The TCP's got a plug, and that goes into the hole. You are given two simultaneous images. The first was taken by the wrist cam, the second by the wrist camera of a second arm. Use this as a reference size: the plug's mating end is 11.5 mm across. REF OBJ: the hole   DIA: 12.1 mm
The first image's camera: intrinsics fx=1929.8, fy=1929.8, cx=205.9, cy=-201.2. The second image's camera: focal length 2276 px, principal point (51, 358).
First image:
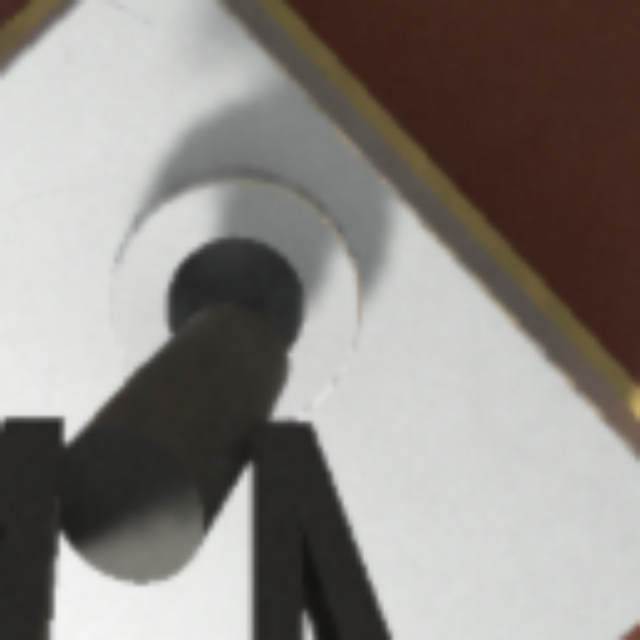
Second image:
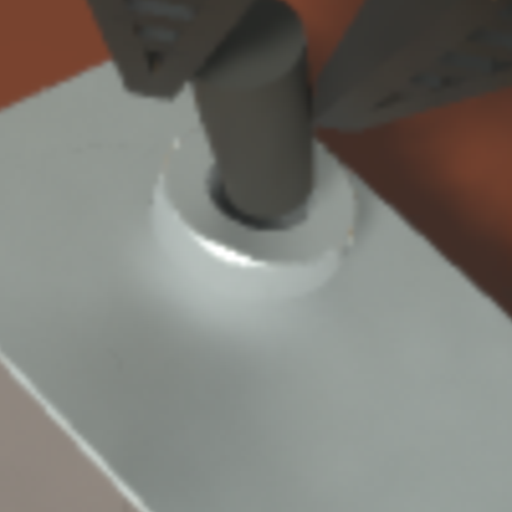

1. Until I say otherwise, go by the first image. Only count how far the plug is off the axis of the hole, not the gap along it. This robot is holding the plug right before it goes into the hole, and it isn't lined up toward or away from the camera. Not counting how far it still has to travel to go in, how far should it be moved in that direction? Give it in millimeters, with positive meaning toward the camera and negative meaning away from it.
+3.0 mm
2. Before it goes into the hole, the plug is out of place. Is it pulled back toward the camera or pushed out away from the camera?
Pushed out
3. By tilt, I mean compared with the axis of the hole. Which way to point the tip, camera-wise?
Away from the camera.
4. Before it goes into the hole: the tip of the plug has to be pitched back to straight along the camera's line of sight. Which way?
Away from the lens
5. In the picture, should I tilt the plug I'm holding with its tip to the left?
Yes
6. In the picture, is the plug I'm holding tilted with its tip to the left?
No
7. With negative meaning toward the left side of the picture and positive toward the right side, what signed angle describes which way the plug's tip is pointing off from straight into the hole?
+20°
